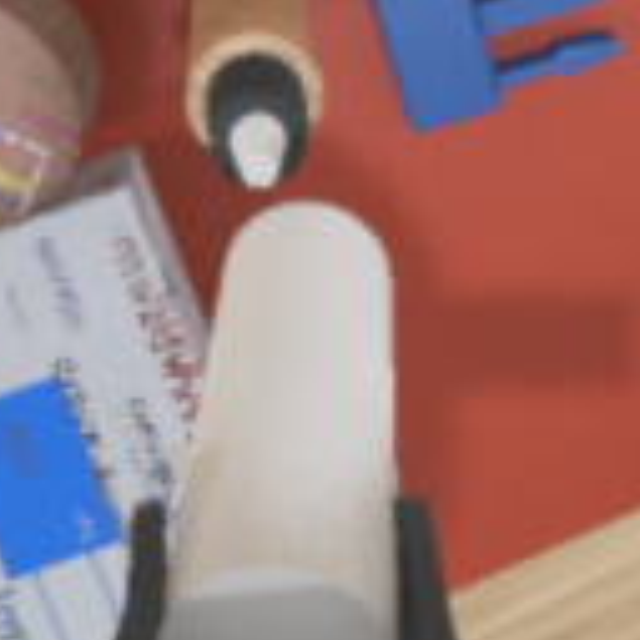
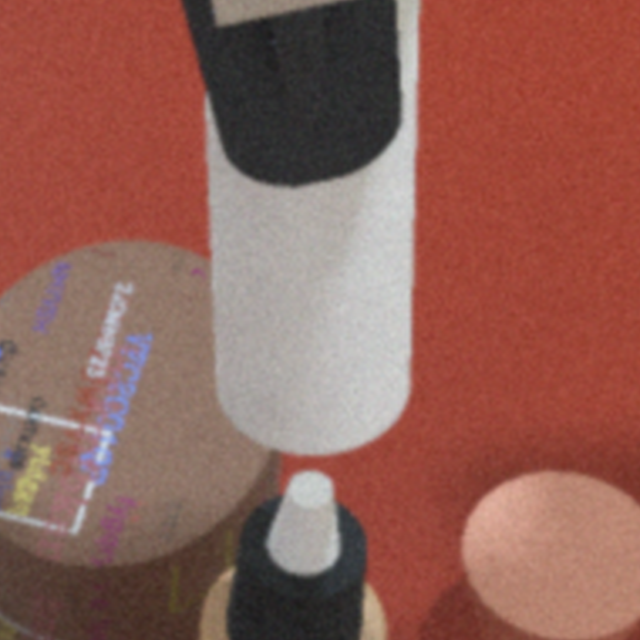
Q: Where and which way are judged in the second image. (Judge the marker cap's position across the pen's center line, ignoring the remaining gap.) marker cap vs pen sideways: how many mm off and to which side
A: 1.0 mm, left
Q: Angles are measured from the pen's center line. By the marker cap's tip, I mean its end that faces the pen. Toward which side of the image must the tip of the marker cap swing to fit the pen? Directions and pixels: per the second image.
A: Left
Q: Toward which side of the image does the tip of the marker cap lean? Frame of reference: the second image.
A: Right
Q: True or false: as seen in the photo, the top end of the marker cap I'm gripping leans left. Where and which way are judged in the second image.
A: True
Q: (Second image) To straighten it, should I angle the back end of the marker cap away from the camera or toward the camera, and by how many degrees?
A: Toward the camera, 4.8 degrees
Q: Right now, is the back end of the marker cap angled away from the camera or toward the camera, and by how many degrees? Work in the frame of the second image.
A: Away from the camera, 4.8 degrees
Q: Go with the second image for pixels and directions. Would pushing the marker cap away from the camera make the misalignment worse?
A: No
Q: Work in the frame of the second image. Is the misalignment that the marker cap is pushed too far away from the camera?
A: No
